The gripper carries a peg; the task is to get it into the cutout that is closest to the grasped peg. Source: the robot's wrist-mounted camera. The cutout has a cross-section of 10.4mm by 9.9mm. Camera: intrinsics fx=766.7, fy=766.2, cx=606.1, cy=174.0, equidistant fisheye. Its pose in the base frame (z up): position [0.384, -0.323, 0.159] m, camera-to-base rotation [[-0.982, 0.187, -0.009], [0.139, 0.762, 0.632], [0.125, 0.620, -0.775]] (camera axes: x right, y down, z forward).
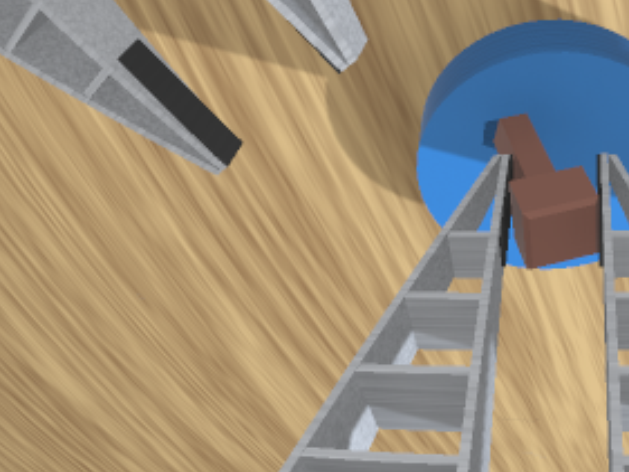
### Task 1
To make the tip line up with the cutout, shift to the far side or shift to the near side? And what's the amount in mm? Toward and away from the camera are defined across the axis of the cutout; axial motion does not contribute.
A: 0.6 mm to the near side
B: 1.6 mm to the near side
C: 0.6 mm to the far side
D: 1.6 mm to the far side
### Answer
D
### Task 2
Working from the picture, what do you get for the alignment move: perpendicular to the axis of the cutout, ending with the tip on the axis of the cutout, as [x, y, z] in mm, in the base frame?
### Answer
[2.9, 1.1, 0.0]
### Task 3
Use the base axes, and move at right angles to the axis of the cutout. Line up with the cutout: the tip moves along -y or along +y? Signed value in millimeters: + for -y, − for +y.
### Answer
-1.1
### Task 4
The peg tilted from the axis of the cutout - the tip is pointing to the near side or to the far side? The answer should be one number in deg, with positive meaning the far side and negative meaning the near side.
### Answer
1.0
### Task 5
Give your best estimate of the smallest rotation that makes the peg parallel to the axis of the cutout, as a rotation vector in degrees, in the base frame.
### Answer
[1, 13, 0]
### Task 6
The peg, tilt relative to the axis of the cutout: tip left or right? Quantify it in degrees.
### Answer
left, 12.7 deg
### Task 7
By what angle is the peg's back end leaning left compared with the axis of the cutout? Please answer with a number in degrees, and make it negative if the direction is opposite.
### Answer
-12.7
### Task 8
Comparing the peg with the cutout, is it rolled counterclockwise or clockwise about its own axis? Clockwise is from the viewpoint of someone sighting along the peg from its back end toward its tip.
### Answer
clockwise
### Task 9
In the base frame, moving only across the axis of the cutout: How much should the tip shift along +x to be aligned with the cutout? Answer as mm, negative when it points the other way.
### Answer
2.9
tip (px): (514,131)
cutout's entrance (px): (502,134)
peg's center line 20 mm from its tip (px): (538,183)
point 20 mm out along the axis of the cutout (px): (504,190)
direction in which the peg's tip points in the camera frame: [-0.34, -0.58, 0.74]
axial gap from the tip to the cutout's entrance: 1.2 mm
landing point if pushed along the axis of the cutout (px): (514,128)
